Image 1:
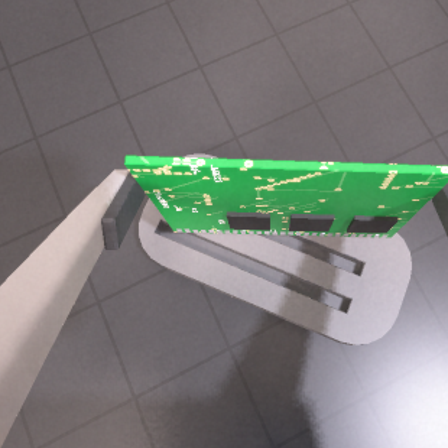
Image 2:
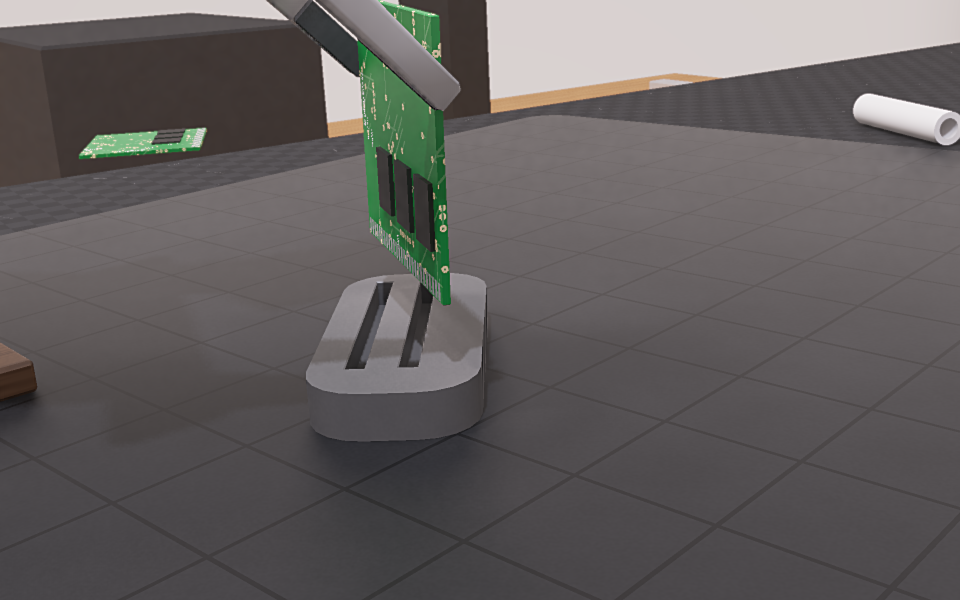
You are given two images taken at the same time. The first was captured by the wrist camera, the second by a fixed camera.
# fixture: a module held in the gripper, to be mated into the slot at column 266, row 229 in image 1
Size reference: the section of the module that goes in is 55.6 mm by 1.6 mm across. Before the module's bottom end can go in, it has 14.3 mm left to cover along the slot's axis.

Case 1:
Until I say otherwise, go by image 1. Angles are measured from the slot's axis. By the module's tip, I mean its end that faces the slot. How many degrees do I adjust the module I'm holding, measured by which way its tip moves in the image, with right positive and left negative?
2°
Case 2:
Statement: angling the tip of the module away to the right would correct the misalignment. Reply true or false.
true
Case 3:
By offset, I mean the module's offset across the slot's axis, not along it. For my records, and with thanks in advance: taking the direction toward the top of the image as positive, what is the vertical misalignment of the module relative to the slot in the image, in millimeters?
-3.6 mm
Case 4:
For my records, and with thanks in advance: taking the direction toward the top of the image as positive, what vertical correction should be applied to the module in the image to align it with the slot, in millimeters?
+3.6 mm
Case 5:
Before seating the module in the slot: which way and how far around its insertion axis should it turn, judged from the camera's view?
clockwise 21°
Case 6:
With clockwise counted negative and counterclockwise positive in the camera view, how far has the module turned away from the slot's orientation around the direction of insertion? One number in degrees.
+21°
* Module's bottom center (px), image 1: [283, 232]
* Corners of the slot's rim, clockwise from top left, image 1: [177, 186], [365, 262], [360, 275], [171, 198]
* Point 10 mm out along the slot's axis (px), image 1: [265, 221]
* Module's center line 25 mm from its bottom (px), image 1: [286, 207]
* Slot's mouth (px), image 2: [419, 318]
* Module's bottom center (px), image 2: [406, 264]
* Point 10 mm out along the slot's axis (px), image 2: [416, 275]
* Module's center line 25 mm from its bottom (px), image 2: [400, 149]
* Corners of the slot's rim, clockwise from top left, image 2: [420, 280], [436, 279], [418, 366], [398, 367]
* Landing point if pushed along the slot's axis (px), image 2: [410, 327]
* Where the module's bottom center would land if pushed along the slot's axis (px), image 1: [283, 242]
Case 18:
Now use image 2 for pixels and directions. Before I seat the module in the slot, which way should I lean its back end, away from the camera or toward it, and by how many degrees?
Away from the camera, by 2 degrees.
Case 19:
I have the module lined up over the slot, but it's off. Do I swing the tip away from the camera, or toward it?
Toward the camera.
